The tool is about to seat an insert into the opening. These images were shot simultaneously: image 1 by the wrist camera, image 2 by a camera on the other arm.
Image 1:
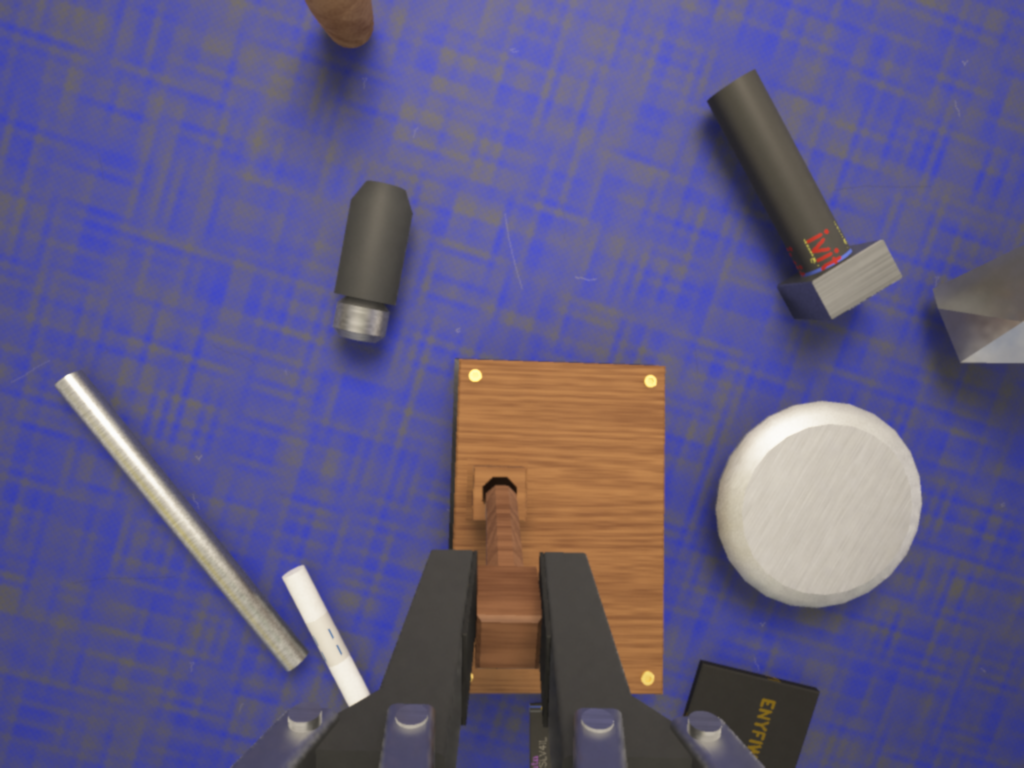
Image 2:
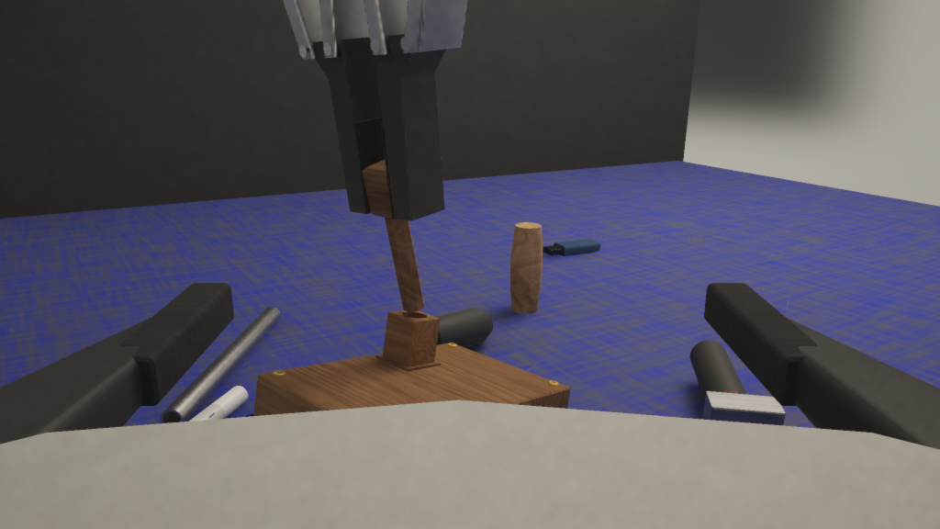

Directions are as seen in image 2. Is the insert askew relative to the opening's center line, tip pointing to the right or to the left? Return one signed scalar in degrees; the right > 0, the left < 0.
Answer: 16
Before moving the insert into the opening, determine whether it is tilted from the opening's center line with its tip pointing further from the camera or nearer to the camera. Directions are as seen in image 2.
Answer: further
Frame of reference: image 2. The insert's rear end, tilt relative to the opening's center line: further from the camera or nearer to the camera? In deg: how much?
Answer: nearer, 17 degrees
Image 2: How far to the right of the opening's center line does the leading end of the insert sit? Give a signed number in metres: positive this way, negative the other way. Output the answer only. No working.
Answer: -0.001
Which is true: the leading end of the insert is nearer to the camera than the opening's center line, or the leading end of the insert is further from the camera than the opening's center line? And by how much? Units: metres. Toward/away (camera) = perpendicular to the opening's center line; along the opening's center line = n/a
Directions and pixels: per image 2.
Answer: nearer, 0.001 m
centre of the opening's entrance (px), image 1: (499, 494)
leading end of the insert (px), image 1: (501, 499)
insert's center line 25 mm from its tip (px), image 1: (503, 545)
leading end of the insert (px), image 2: (414, 306)
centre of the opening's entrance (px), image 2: (414, 314)
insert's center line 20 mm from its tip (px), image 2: (405, 264)
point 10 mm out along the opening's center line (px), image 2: (417, 291)
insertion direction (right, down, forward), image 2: [-0.14, 0.98, 0.15]
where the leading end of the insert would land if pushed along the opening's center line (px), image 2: (412, 315)
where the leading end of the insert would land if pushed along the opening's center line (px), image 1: (500, 498)
